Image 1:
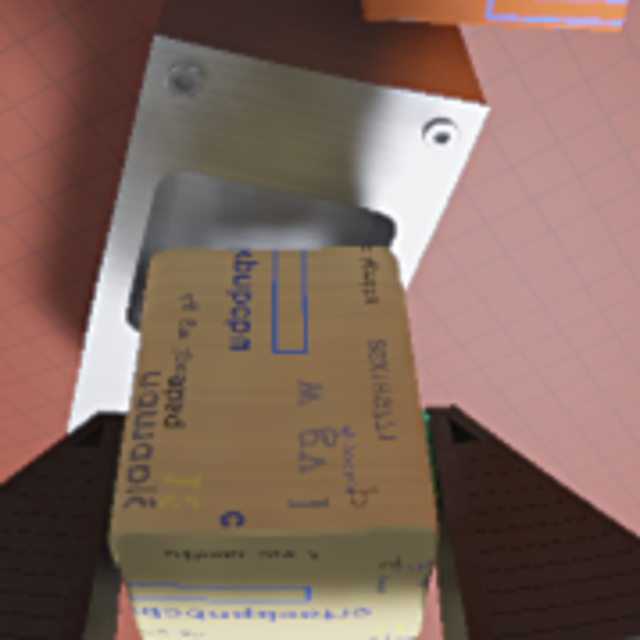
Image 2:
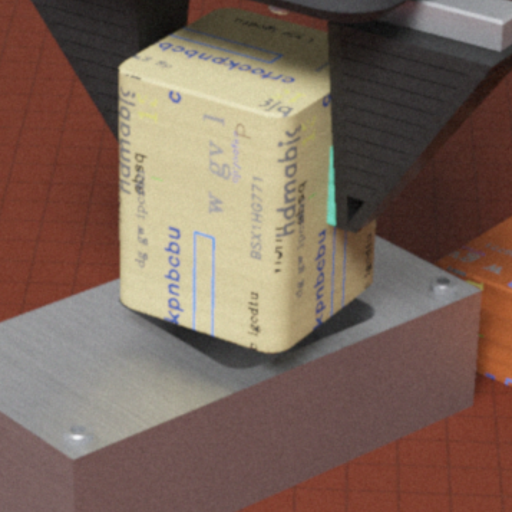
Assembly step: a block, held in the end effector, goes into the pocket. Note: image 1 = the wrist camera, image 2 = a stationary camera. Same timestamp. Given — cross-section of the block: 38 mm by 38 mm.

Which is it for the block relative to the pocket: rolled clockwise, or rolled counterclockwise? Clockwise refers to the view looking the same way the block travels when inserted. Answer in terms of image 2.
counterclockwise
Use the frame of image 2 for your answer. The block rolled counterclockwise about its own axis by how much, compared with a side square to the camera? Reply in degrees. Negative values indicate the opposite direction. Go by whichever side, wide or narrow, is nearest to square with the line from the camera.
-32
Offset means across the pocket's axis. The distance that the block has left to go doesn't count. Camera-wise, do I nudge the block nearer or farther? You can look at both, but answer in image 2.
farther
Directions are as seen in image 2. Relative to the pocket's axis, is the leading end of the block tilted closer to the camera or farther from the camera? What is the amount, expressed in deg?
0°
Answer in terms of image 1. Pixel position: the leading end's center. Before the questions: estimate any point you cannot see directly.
(277, 329)
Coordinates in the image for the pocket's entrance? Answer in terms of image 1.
(255, 279)
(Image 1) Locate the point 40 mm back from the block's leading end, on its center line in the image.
(277, 542)
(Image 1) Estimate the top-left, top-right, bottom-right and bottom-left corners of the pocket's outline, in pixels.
(161, 165), (407, 214), (335, 369), (120, 330)
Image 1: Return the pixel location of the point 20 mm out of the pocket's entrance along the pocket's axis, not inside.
(253, 371)
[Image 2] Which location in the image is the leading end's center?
(247, 291)
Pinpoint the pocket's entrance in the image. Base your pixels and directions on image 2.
(247, 305)
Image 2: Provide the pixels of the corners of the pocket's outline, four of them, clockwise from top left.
(109, 298), (256, 243), (385, 313), (237, 374)
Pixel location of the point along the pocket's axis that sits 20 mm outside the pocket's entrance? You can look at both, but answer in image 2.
(249, 214)
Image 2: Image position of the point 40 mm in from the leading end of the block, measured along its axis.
(251, 103)
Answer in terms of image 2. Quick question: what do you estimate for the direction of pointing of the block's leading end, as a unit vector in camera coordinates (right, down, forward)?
[-0.02, 0.86, 0.50]
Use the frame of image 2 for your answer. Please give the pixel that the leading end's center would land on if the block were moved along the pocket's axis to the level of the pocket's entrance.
(246, 321)
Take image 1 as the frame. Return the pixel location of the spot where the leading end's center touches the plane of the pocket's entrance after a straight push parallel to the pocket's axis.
(277, 301)
